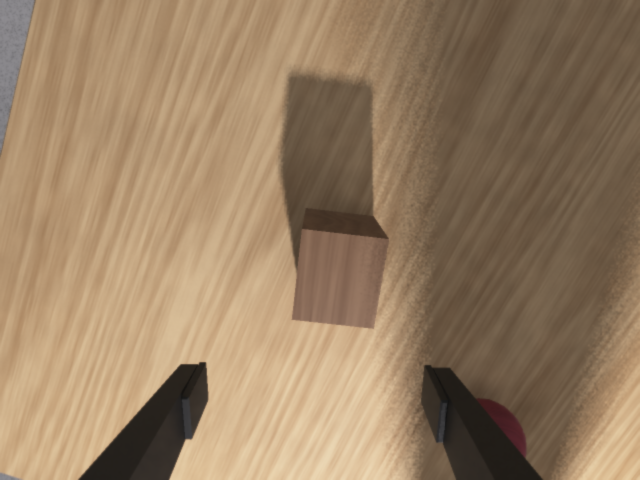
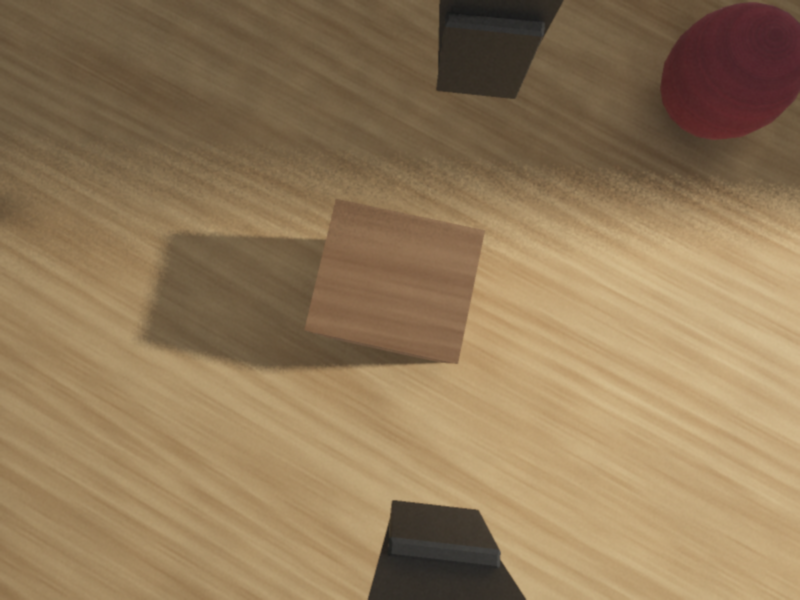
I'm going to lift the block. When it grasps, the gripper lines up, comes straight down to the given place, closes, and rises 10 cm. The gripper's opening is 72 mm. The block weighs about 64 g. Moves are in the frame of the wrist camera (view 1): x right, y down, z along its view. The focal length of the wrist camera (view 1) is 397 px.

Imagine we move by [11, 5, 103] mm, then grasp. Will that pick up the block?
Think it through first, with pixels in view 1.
Open fingertips: [274, 328] and [395, 330]
Their height above the table: 21 mm
Way in: clear.
Between the pads: nothing. They close 11 mm to the side of it.
Answer: No.

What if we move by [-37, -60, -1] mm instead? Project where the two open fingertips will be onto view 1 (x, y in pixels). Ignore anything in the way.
[95, 200] and [312, 203]
